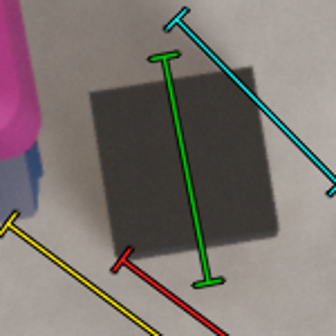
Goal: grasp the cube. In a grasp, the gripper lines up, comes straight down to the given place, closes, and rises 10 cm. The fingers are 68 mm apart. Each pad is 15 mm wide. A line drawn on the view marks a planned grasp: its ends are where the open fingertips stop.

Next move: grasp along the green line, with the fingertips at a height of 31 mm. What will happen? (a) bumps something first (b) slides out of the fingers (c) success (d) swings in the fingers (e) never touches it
c
